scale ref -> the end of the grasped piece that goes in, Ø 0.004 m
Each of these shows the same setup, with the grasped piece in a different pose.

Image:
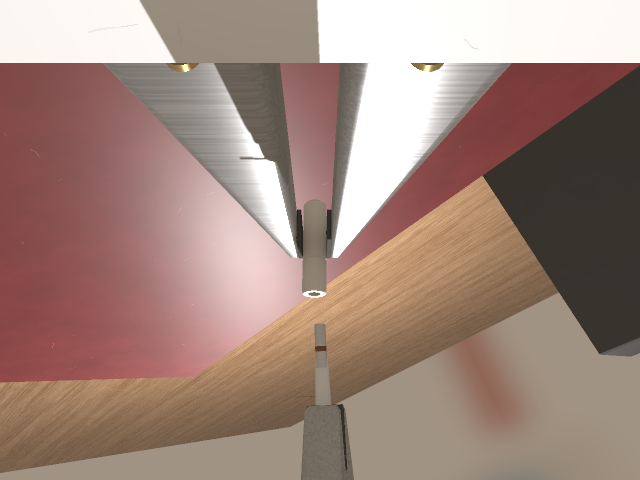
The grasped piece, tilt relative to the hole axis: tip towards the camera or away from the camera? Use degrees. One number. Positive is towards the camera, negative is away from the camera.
5

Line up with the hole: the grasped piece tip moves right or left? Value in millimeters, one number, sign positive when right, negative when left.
-2

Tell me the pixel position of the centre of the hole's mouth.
(314, 294)

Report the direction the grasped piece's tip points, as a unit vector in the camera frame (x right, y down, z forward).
[-0.04, -0.94, 0.34]

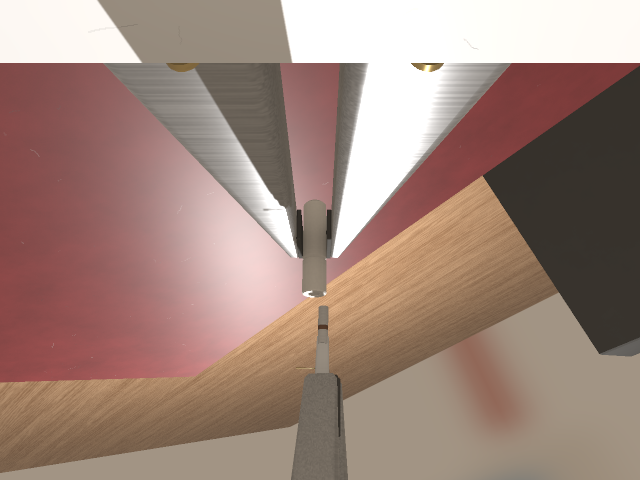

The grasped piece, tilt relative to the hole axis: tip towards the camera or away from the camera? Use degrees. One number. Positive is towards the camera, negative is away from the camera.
-4

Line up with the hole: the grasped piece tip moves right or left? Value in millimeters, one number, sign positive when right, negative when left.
-4

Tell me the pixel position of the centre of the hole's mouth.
(314, 294)

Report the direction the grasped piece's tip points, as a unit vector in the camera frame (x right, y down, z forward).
[0.03, -0.87, 0.49]
